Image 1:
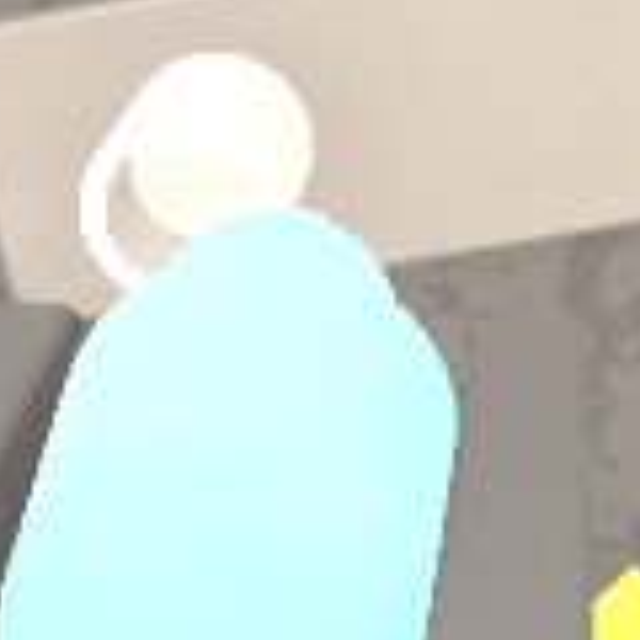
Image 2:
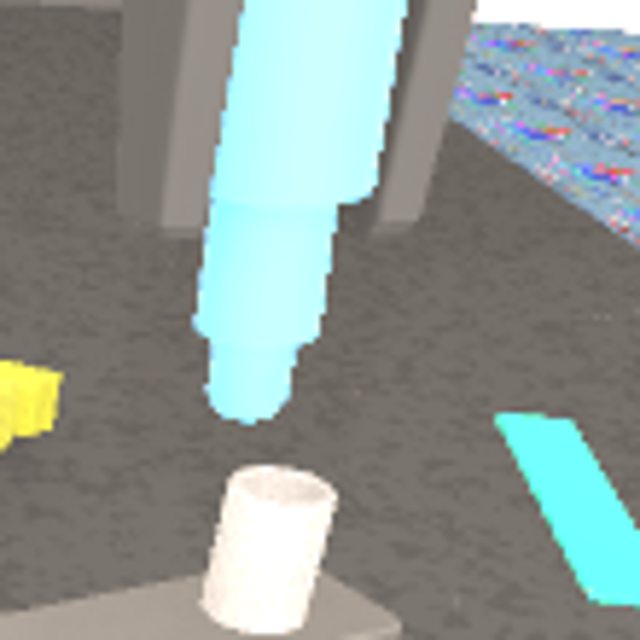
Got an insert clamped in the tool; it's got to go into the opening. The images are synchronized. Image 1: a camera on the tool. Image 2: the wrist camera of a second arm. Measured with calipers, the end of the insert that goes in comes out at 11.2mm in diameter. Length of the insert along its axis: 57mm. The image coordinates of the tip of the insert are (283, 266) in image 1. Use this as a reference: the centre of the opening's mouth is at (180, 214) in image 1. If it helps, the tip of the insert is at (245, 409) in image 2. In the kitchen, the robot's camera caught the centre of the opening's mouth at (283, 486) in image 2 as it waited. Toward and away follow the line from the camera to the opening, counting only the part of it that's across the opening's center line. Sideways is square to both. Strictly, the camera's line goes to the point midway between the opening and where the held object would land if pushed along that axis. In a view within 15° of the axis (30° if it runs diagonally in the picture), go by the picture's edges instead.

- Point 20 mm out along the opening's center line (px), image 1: (131, 301)
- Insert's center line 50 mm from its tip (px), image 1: (242, 579)
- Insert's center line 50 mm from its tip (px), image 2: (300, 16)
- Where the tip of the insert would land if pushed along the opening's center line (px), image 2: (226, 490)
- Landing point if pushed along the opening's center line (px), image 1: (303, 215)
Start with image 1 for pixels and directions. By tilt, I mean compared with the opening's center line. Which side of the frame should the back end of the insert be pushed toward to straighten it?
Left
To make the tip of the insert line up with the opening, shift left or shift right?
Left
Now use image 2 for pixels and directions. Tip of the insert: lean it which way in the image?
Left
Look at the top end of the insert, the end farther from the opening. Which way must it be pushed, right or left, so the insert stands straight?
Right
